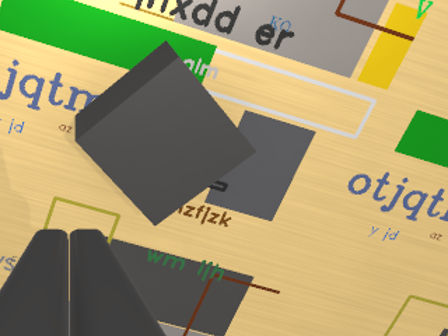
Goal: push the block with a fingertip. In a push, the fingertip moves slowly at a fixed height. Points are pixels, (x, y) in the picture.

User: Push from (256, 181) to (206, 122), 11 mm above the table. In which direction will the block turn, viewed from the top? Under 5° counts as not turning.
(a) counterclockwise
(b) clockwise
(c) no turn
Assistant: a
